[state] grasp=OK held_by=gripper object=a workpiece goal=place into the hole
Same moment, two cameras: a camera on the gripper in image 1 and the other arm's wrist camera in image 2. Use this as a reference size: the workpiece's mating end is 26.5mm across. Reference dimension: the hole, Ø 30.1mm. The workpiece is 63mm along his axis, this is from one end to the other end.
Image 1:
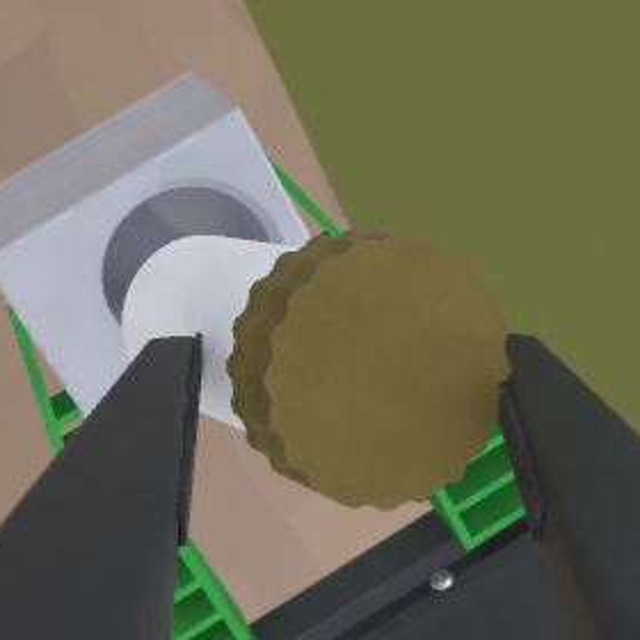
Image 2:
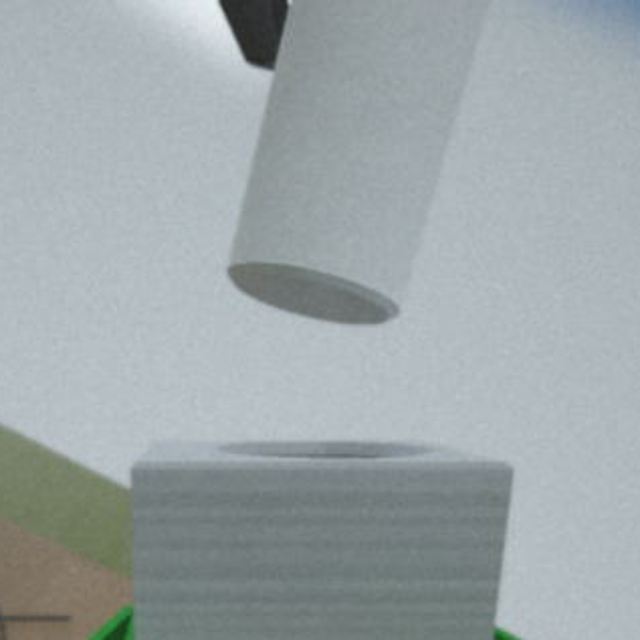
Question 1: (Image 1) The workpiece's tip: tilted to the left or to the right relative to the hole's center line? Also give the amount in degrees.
Left, 10°
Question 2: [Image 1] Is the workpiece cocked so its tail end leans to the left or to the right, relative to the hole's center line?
Right
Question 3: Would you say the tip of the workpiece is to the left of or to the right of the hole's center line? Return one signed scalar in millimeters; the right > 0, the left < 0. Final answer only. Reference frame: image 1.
-3
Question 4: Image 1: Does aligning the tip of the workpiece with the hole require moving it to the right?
Yes
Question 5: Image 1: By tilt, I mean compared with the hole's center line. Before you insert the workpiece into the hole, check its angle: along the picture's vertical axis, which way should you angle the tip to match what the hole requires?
Up
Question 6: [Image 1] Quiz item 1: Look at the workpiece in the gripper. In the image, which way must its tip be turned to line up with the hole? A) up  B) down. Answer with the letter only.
A
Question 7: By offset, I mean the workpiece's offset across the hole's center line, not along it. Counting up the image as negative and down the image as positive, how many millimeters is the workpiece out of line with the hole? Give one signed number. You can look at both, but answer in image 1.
+1 mm
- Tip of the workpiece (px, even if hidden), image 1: [201, 319]
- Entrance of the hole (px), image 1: [191, 275]
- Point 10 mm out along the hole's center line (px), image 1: [203, 292]
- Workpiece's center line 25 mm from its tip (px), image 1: [265, 337]
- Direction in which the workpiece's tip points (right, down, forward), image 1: [-0.43, -0.12, 0.89]
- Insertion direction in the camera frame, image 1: [-0.27, -0.31, 0.91]
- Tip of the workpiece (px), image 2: [310, 301]
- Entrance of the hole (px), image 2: [322, 448]
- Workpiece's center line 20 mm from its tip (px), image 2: [348, 157]
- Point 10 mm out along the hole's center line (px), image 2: [325, 382]
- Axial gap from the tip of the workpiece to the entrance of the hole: 22 mm
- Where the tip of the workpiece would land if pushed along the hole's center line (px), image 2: [304, 448]
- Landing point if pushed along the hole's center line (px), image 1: [175, 281]
